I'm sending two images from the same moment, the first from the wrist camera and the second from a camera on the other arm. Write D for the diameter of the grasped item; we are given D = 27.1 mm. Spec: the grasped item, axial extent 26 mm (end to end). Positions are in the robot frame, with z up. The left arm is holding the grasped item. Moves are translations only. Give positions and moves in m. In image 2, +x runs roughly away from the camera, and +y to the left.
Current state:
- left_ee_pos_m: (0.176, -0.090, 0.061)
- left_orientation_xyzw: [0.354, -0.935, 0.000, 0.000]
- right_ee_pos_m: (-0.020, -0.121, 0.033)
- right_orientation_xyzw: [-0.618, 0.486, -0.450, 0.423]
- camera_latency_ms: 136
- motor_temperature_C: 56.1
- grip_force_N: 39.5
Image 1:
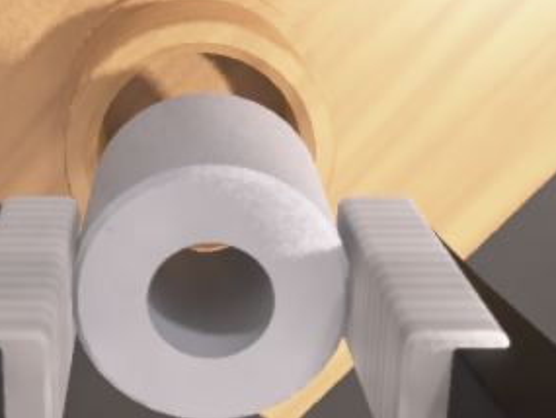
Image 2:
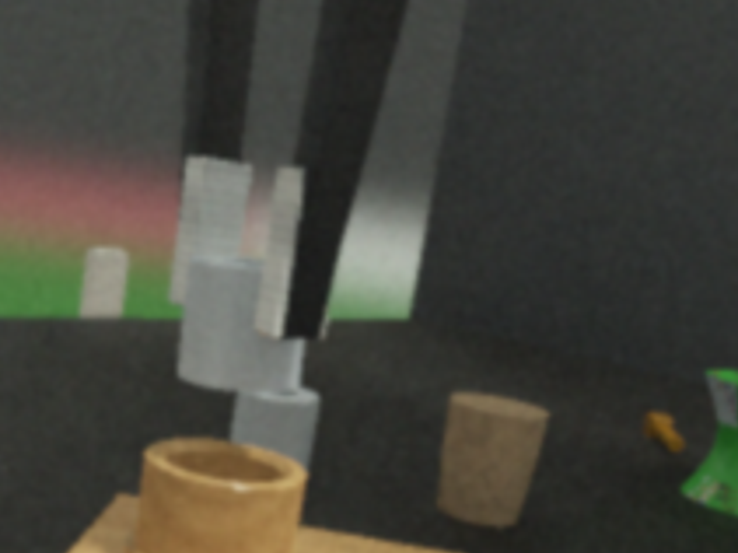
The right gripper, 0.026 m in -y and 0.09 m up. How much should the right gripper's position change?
(0.000, -0.026, 0.090)
